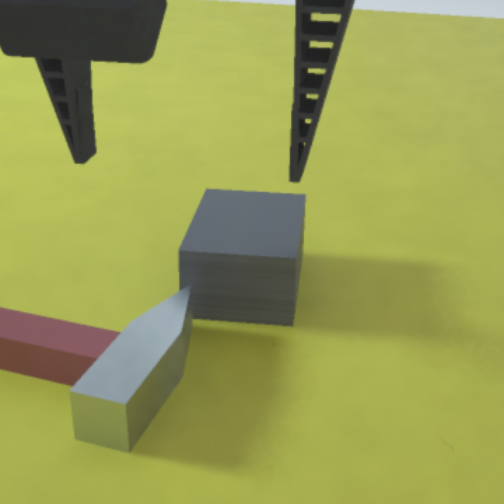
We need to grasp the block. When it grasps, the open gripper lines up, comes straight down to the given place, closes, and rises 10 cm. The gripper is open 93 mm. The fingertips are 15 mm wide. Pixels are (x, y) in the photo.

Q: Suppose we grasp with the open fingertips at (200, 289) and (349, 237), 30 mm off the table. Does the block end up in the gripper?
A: No.
